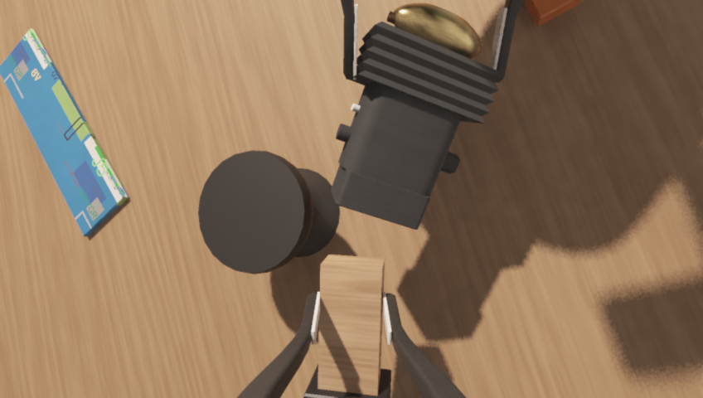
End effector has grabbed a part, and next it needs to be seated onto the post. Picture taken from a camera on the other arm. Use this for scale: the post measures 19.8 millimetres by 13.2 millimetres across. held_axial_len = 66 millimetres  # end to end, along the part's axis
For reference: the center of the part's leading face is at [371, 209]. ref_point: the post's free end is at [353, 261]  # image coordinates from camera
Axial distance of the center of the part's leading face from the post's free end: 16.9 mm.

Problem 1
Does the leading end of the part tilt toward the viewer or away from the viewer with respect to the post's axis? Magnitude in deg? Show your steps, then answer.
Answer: If it were straight, the part would be seen about 83° from end-on
It's seen about 79° from end-on
Its rear end leans 83 - 79 = 4° toward the viewer, so its leading end points away from the viewer
Answer: 4 degrees away
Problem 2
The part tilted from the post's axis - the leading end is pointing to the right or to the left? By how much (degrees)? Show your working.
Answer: Leading end at [371, 209]
50 mm back along its center line: [425, 64]
If it were straight, that would be at [377, 58]
The difference has a component of 48.2 px to the right
At about 3.1 px/mm, that's 48.2 / 3.1 = 15.5 mm
Its rear end leans asin(15.5 / 50) = 18° that way, so its leading end points to the left
Answer: 18 degrees left
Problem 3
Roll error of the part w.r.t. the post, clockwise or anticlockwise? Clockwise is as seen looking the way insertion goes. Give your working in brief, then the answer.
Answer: Across its leading end, its midline runs from [332, 196] to [409, 221]
Matched to the post, that would run from [333, 194] to [411, 224]
So it's rolled about 17° anticlockwise
Answer: anticlockwise
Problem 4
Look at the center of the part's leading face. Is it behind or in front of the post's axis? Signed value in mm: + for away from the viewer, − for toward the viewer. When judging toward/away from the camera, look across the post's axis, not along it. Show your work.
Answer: Leading end at [371, 209], post at [353, 261]
Gap along the axis ≈ 16.9 mm
Pushed straight on, it lands at [370, 257]
Its miss has a component of 4.3 px away from the viewer
Scale that way ≈ 0.77 px/mm
Offset = 4.3 / 0.77 = 5.6 mm
Answer: +5.6
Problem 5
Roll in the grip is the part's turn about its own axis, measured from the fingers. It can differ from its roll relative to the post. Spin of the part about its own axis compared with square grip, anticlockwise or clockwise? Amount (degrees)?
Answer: 7 degrees anticlockwise
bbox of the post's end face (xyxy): [320, 254, 384, 268]
